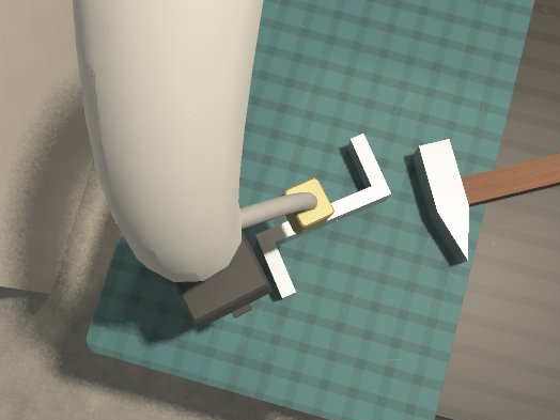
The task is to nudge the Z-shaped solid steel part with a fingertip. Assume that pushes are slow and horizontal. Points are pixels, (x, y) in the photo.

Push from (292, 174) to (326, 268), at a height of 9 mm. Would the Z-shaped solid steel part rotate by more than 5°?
Yes.
